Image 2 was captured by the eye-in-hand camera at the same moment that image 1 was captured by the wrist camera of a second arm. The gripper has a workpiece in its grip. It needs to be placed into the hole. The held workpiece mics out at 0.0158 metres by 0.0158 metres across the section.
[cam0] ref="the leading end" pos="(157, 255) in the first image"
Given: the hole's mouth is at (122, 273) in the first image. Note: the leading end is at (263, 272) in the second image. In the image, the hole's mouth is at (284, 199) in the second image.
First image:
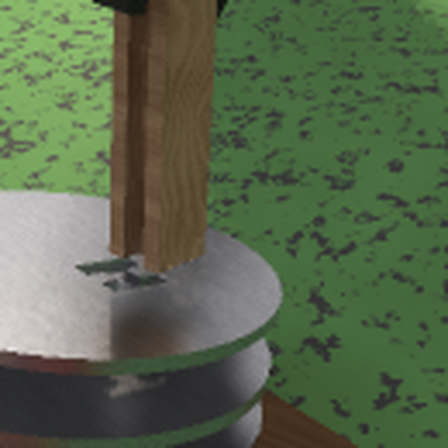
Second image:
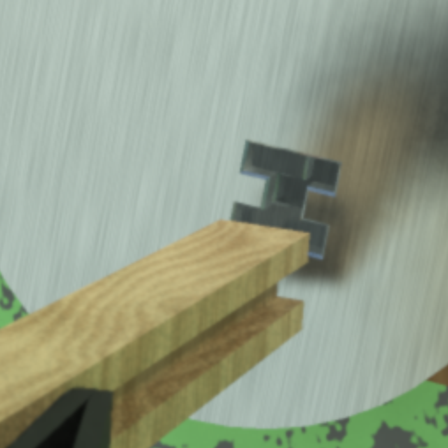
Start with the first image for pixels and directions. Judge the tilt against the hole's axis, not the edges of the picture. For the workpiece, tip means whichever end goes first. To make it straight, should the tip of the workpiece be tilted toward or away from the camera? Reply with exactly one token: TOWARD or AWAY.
TOWARD
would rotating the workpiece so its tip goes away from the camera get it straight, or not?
no
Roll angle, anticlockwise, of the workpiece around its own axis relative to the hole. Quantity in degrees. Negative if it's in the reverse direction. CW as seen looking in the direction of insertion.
7
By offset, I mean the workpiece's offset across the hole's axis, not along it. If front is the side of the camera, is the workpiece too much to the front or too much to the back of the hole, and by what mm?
Too much to the front, 6.3 mm.
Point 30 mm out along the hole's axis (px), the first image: (136, 154)
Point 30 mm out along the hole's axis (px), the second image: (201, 259)
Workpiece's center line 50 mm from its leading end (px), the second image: (47, 408)
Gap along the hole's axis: 8.1 mm
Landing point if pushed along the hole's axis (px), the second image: (282, 255)
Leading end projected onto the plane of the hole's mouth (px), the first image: (153, 287)
